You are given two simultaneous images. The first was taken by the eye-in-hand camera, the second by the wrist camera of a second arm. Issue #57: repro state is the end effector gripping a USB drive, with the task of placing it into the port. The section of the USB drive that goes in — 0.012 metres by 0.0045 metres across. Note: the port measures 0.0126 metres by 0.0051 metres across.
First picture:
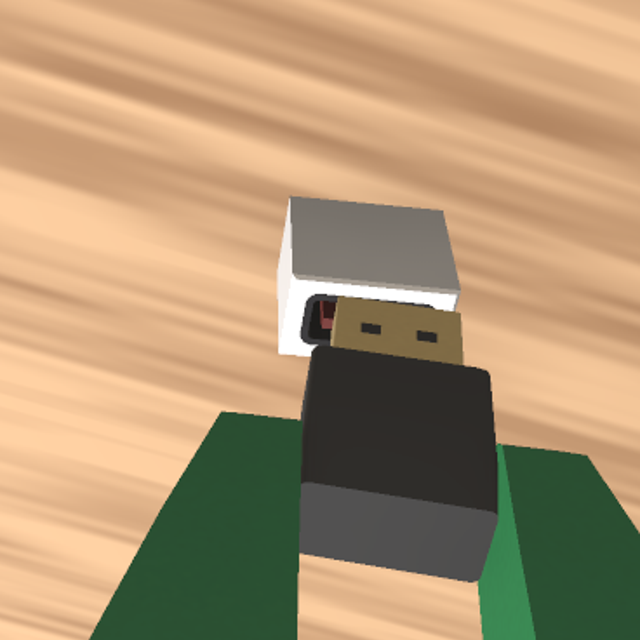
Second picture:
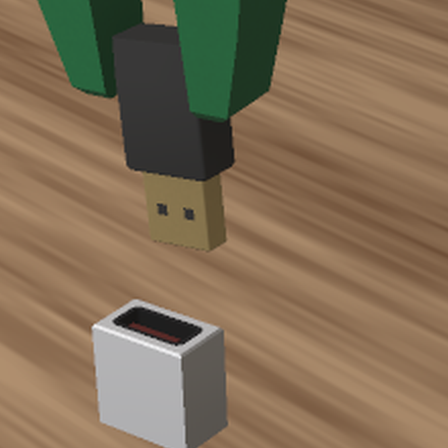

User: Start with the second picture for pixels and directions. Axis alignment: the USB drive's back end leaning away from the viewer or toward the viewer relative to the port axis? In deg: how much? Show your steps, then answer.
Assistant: Tip at (188, 241)
30 mm back along its center line: (167, 51)
If it were straight, that would be at (179, 56)
The difference has a component of 7.1 px away from the viewer
At about 2.58 px/mm, that's 7.1 / 2.58 = 2.8 mm
Its back end leans asin(2.8 / 30) = 5° that way, so its tip points toward the viewer
Answer: 5 degrees away

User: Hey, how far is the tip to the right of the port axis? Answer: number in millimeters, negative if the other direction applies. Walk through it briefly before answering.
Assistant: Tip at (188, 241), port at (157, 325)
Gap along the axis ≈ 11.3 mm
Pushed straight in, it lands at (191, 305)
Its miss has a component of 35.8 px to the right
Scale that way ≈ 6.33 px/mm
Offset = 35.8 / 6.33 = 5.7 mm
Answer: +5.7

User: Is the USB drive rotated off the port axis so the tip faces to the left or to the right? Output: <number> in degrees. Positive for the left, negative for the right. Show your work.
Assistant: Tip at (188, 241)
30 mm back along its center line: (167, 51)
If it were straight, that would be at (179, 56)
The difference has a component of 10.7 px to the left
At about 6.8 px/mm, that's 10.7 / 6.8 = 1.6 mm
Its back end leans asin(1.6 / 30) = 3° that way, so its tip points to the right
Answer: -3

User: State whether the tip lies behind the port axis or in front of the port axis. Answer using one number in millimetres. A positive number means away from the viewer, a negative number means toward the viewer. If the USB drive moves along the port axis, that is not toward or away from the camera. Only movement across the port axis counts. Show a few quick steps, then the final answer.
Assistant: The second picture: tip at (188, 241), port at (157, 325)
The first picture: tip at (395, 322), port at (367, 324)
Let g be the gap along the axis, d the offset away from the second picture's camera, and s the offset to the right in the second picture
s ≈ 5.7 mm
In the second picture it looks 12.7 mm out along the axis: 0.87 g + 0.49 d - 0.01 s = 12.7
In the first picture it looks 0.1 mm out along the axis: 0.56 g - 0.75 d - 0.35 s = 0.1
Solving: g = 11.4 mm, d = 5.7 mm
Answer: +5.7

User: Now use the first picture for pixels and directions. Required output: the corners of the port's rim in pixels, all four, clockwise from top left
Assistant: (314, 299), (430, 311), (420, 349), (306, 338)

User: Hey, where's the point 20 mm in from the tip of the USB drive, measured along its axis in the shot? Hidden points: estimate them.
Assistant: (392, 439)

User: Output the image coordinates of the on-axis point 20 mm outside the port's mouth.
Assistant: (380, 438)

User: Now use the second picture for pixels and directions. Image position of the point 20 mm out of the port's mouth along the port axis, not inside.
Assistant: (149, 209)

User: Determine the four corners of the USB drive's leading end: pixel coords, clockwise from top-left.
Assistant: (149, 240), (167, 230), (227, 241), (210, 252)

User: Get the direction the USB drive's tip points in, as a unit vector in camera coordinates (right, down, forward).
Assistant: [0.13, 0.85, 0.52]

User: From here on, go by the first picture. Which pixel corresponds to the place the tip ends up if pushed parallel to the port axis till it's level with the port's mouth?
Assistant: (386, 262)

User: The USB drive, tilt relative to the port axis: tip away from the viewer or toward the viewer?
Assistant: away

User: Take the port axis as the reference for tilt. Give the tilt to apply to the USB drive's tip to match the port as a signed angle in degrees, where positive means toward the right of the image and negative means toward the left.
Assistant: -5°

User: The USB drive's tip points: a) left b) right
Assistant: b
